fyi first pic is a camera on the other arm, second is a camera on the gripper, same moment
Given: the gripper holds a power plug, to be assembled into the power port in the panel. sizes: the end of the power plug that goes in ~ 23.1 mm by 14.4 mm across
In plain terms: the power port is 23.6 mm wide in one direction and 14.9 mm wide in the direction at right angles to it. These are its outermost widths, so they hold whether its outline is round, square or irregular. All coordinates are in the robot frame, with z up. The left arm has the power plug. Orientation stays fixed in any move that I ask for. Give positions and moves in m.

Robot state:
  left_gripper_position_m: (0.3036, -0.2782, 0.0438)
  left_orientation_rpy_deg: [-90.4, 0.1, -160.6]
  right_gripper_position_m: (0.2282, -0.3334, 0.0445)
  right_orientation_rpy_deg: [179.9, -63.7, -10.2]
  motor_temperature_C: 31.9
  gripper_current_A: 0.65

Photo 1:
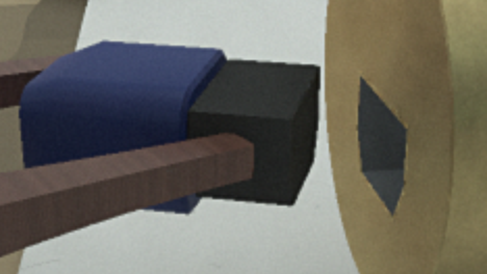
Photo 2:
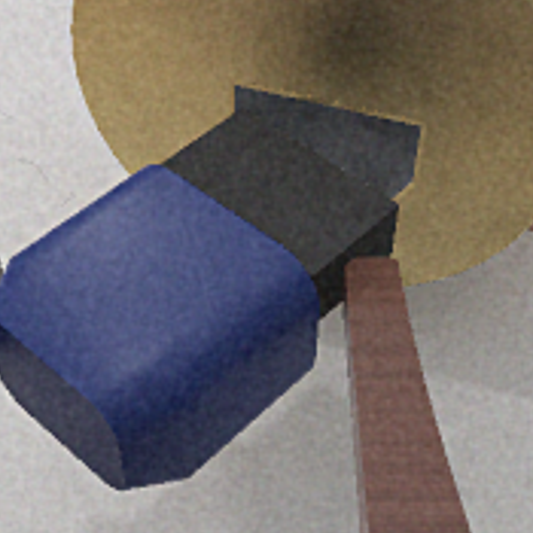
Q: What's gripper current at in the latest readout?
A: 0.65 A
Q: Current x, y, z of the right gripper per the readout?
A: (0.2282, -0.3334, 0.0445)
